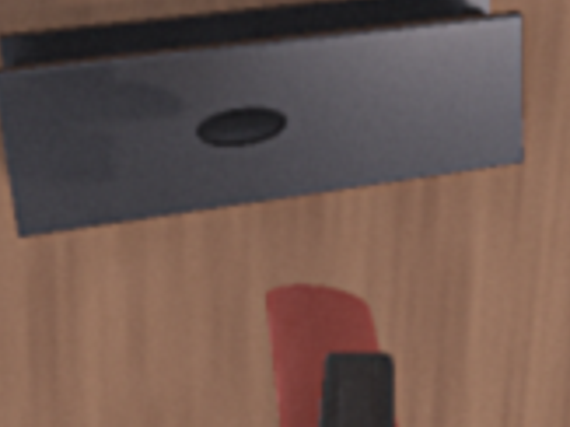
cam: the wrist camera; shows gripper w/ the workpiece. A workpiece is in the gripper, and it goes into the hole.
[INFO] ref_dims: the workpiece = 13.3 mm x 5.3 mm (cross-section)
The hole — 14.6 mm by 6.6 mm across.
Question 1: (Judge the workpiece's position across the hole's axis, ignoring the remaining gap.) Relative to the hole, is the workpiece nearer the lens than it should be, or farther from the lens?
Farther

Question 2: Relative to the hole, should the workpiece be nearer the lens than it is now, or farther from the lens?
Nearer

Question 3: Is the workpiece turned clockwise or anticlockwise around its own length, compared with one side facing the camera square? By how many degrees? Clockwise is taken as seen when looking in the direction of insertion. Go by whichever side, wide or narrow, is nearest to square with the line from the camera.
26° clockwise

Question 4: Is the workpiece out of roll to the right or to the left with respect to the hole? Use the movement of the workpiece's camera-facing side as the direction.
right

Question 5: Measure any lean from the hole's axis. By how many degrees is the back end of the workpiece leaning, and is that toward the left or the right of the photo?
7°, toward the left.

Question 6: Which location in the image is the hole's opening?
(242, 127)

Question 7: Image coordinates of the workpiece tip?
(318, 302)

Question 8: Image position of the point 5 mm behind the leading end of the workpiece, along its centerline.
(322, 328)

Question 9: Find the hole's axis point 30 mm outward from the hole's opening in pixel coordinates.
(270, 203)

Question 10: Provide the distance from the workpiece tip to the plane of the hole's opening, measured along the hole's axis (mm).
54.6

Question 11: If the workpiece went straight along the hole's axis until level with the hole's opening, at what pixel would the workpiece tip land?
(255, 140)

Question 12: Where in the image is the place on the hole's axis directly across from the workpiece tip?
(301, 286)
